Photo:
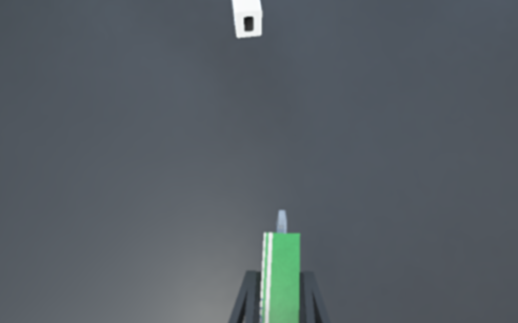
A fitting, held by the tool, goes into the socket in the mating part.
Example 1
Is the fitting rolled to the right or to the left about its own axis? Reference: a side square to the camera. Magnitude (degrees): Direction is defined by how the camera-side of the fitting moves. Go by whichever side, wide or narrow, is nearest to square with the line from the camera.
Right, 2 degrees

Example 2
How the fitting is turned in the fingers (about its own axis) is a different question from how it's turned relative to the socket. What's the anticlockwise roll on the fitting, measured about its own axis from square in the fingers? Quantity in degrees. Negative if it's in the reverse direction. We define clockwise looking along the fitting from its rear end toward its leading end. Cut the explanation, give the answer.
0

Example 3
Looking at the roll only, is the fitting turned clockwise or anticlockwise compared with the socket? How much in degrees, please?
Anticlockwise, 1 degree

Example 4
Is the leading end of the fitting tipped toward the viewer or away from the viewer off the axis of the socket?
Toward

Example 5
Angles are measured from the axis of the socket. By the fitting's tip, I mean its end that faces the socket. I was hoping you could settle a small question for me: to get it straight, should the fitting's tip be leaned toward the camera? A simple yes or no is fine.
No

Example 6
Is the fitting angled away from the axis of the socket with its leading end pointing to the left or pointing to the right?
Right

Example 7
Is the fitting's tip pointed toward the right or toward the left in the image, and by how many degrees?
Toward the right, 12°

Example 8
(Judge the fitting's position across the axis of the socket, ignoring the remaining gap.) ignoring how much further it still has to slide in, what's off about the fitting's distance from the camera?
it's too far
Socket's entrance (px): (248, 24)
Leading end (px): (281, 211)
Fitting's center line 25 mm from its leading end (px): (278, 315)
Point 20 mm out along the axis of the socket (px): (255, 71)
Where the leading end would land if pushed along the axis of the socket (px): (253, 32)
